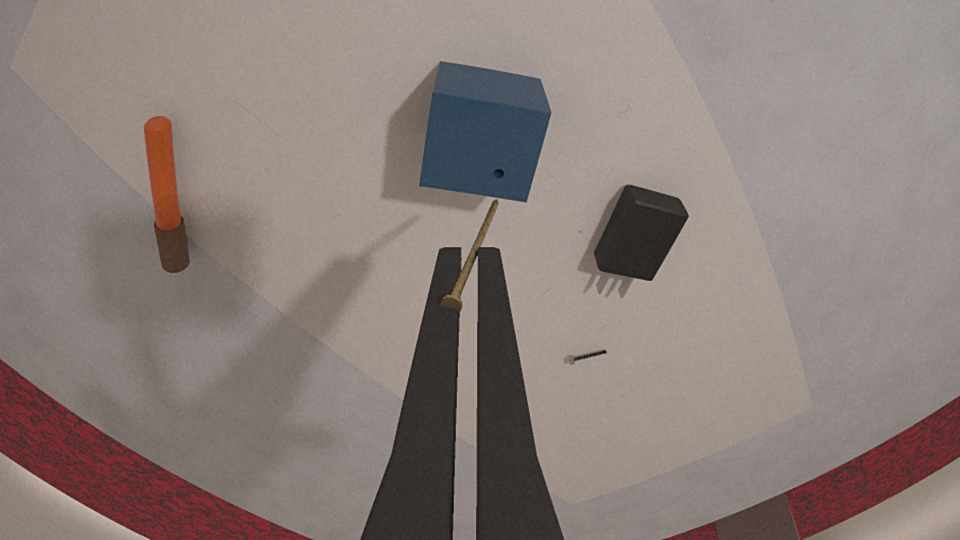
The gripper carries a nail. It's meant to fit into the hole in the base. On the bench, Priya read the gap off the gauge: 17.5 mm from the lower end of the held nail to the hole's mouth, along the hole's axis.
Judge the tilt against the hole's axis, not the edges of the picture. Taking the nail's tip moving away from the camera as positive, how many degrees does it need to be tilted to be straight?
-11°
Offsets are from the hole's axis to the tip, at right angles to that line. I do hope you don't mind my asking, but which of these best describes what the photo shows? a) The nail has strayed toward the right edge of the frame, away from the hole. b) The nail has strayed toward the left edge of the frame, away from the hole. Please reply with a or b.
b
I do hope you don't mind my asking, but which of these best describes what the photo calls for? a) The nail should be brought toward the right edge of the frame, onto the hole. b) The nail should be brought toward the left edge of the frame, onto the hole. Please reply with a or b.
a
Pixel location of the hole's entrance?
x=498, y=173
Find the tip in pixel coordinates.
x=497, y=199
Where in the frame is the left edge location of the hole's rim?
x=493, y=173
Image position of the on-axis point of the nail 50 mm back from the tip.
x=463, y=277
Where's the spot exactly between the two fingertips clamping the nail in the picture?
x=469, y=253
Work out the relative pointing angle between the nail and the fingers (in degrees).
15 deg
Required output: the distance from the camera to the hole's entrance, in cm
18.0 cm
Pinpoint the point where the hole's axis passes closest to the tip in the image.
x=500, y=199
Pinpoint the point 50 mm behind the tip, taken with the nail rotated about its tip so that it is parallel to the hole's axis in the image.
x=502, y=307
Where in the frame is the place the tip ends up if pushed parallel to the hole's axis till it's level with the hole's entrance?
x=495, y=173
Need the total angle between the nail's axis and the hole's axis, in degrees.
15 deg
